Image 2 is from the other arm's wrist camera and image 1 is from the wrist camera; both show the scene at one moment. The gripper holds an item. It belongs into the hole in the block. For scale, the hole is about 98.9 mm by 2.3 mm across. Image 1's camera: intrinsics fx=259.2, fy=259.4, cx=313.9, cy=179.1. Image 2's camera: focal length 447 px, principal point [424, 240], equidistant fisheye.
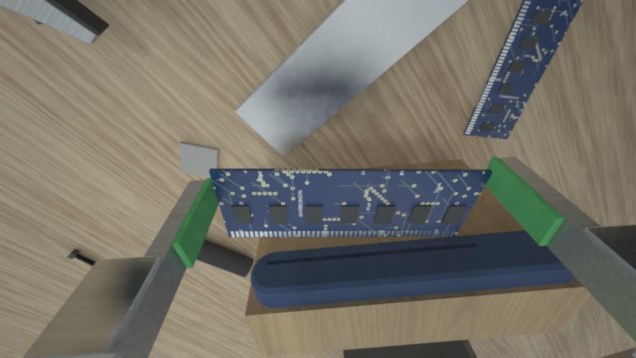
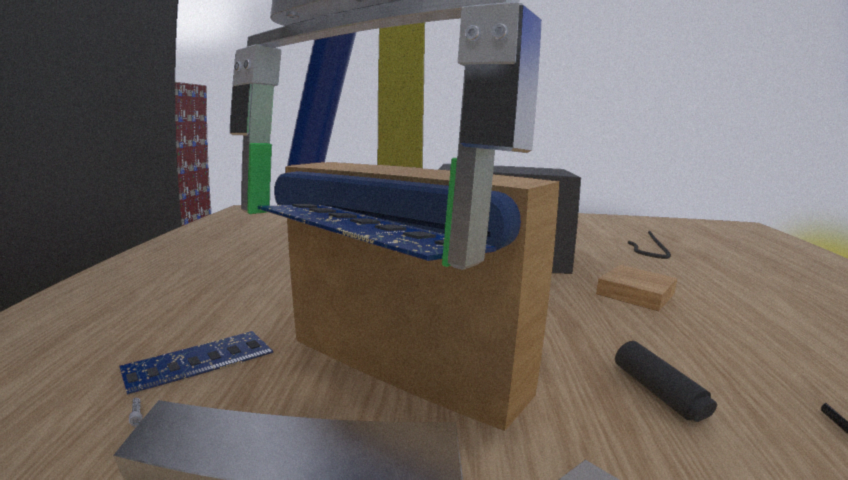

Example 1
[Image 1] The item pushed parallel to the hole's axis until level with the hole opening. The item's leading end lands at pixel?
[343, 259]
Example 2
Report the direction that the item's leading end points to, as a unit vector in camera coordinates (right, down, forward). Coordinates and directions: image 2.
[0.65, -0.05, 0.76]
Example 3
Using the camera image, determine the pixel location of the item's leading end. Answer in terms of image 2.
[393, 223]
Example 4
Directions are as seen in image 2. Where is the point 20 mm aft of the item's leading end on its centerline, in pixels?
[356, 225]
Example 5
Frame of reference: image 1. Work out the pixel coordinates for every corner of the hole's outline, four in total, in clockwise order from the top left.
[271, 260], [470, 243], [473, 247], [270, 264]
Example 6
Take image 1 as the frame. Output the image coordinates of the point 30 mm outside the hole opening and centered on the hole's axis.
[374, 203]
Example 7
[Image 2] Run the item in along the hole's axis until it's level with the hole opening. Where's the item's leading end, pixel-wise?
[416, 218]
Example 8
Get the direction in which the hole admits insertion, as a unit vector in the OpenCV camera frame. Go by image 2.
[0.59, -0.19, 0.79]
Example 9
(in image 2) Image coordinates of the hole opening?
[392, 218]
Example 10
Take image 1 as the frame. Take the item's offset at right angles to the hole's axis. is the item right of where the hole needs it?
no
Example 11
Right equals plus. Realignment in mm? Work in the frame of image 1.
12.6 mm
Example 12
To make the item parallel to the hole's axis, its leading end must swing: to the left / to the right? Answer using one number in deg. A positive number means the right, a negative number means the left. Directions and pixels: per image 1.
+7
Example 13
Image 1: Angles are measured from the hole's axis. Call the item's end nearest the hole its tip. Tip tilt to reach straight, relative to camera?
6° toward the camera.
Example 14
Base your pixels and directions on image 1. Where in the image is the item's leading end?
[343, 235]
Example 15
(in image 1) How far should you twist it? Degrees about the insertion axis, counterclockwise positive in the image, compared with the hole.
+2
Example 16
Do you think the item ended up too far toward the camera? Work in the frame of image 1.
Yes
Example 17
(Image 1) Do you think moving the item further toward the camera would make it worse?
Yes
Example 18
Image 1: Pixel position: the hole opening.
[371, 253]
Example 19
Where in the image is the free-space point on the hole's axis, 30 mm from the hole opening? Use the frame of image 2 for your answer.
[345, 229]
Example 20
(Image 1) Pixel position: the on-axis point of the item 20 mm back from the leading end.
[348, 202]
